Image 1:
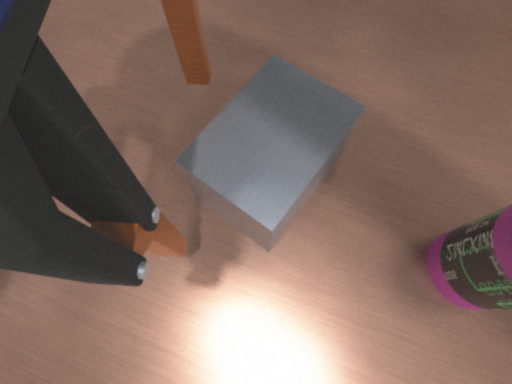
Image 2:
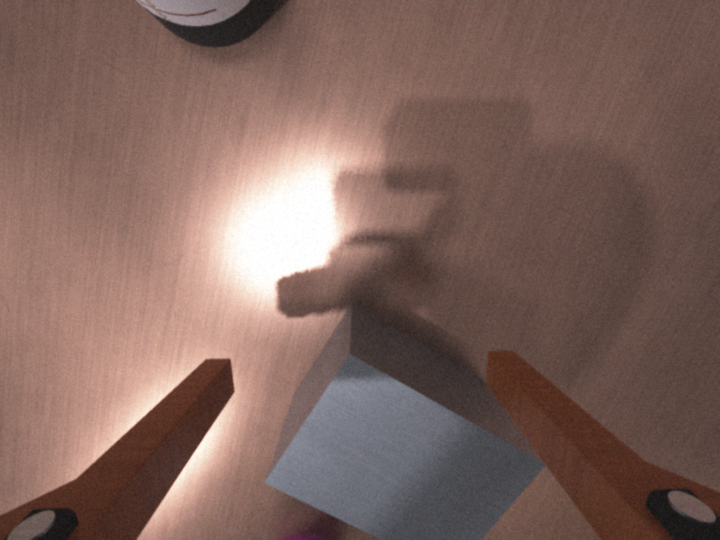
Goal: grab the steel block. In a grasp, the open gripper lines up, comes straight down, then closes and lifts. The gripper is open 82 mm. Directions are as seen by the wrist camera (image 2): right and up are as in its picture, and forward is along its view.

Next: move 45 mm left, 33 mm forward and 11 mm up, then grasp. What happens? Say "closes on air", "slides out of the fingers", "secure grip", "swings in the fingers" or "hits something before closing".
hits something before closing
